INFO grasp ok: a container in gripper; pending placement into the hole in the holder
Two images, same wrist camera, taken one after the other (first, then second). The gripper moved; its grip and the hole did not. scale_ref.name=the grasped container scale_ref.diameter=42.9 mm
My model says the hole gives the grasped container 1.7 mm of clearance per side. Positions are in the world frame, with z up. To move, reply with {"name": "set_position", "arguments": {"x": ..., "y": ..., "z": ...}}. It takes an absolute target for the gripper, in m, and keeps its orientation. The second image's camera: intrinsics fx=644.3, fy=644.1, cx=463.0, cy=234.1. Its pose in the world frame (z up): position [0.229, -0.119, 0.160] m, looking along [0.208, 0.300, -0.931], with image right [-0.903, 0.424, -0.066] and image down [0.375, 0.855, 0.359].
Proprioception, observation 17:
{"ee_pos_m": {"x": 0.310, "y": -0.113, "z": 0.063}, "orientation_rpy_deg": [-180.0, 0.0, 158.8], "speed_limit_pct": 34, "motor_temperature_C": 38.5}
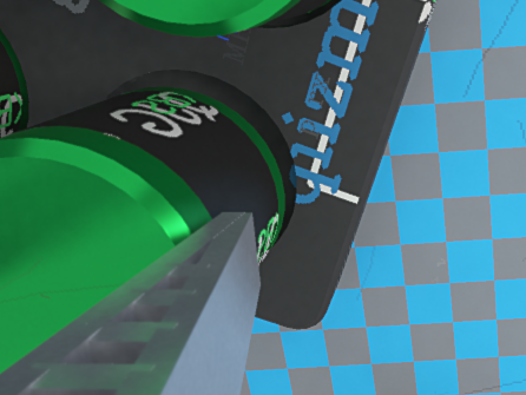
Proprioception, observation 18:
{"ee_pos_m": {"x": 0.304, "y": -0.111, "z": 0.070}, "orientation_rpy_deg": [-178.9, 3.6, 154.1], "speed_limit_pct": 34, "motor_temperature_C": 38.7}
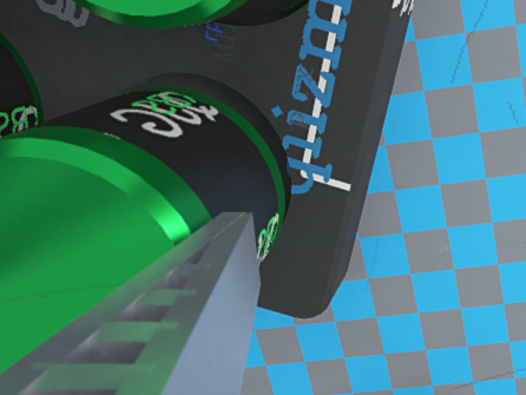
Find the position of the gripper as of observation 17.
{"x": 0.310, "y": -0.113, "z": 0.063}
